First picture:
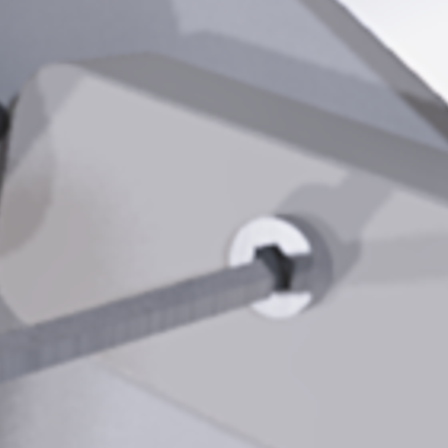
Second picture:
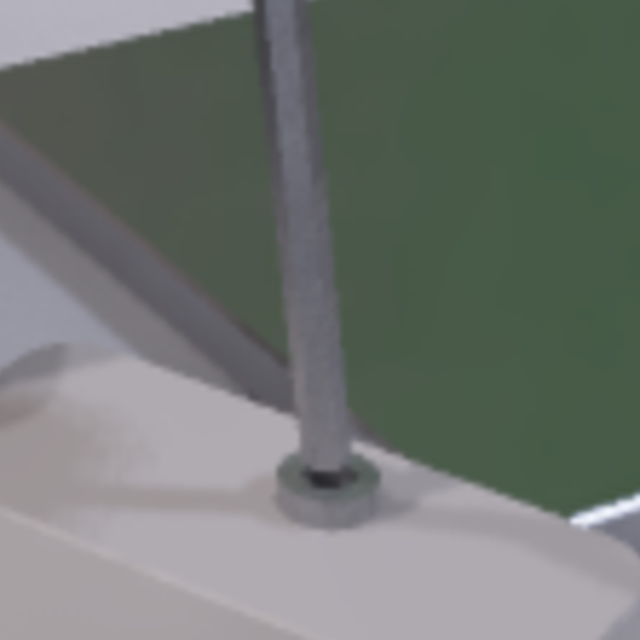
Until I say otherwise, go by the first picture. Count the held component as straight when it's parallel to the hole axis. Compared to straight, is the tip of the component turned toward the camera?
Yes

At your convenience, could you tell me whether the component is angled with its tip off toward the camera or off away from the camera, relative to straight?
Toward

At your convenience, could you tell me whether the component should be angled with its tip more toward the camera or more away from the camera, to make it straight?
Away

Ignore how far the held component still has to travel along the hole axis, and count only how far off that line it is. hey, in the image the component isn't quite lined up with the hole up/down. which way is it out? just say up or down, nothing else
down

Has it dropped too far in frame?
Yes
